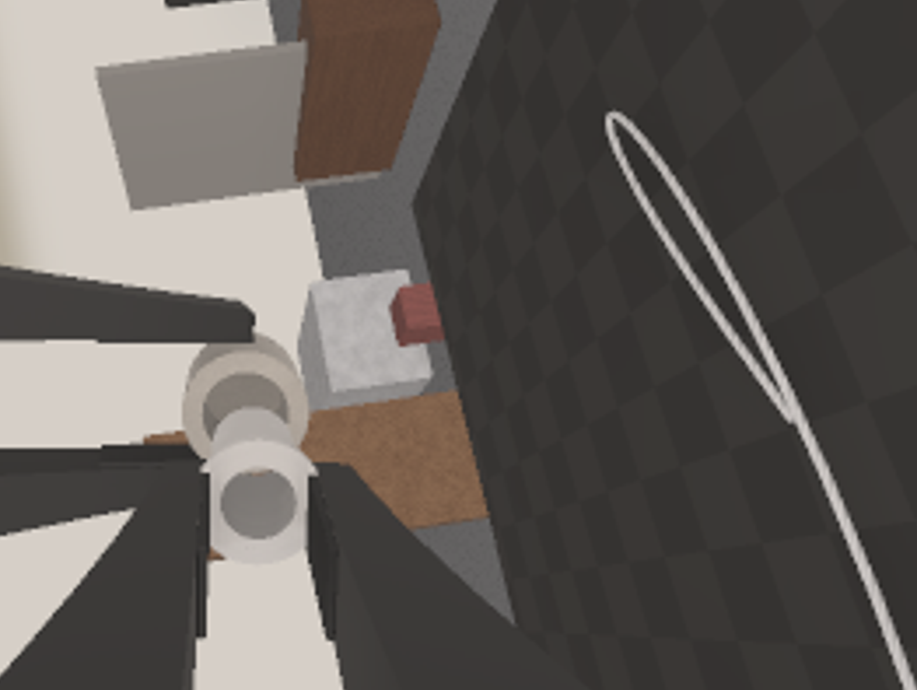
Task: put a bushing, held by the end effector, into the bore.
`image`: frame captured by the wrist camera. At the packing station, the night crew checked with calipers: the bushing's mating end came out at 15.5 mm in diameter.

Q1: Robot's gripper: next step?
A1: Shift the bushing 4 mm toward the camera. Then guide it straight in.
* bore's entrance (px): (245, 414)
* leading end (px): (252, 446)
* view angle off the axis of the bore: 16°
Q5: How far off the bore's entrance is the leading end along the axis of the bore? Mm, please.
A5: Unclear at this size: probably 2 to 19 mm. A closer look would settle it.
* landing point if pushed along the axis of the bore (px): (250, 432)
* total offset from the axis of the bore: 4 mm
